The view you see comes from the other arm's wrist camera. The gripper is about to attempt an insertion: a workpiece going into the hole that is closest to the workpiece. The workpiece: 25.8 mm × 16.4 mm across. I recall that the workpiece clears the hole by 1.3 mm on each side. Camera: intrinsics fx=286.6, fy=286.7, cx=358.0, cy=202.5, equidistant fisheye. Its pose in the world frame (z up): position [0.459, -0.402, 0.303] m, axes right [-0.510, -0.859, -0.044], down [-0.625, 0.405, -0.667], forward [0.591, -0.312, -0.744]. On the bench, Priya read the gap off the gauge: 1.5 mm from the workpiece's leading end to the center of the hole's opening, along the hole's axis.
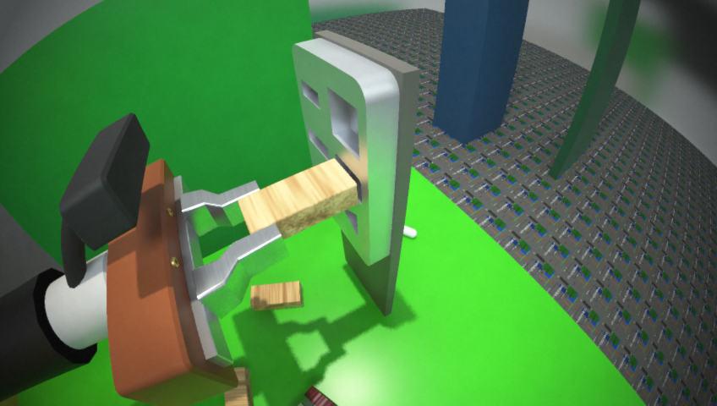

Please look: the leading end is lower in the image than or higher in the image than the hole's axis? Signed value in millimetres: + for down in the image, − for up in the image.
0
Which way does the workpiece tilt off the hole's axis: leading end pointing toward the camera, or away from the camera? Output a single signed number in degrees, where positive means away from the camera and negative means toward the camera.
0
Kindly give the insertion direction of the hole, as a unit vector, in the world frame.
[0.00, -1.00, 0.00]
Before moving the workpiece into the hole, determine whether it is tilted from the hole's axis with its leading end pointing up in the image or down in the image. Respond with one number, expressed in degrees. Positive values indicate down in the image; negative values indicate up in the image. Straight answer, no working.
0
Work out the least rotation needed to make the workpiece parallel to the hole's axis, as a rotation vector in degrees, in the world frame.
[0, 0, 0]
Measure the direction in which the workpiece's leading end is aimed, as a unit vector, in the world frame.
[0.00, -1.00, 0.00]
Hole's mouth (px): [348, 179]
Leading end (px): [346, 180]
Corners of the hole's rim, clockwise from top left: [334, 152], [360, 181], [362, 206], [338, 177]
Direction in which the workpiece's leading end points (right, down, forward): [0.86, -0.41, 0.31]
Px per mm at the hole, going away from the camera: 0.6
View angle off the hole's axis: 72°
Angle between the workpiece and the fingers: 0°
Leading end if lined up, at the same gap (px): [346, 180]
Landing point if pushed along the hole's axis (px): [348, 179]
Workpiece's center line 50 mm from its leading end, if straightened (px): [262, 218]
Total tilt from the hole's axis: 0°
